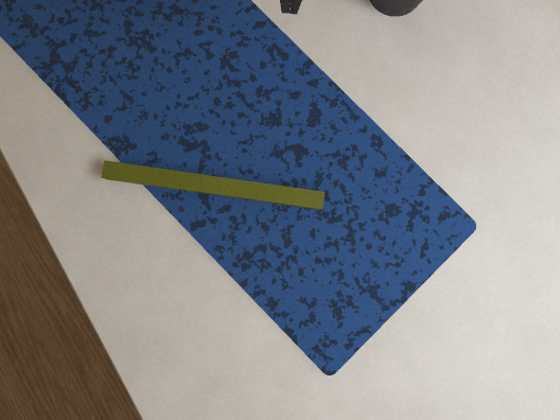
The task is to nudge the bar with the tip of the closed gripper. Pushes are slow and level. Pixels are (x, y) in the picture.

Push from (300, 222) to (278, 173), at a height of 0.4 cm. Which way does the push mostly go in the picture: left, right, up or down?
up

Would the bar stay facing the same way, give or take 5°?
No.
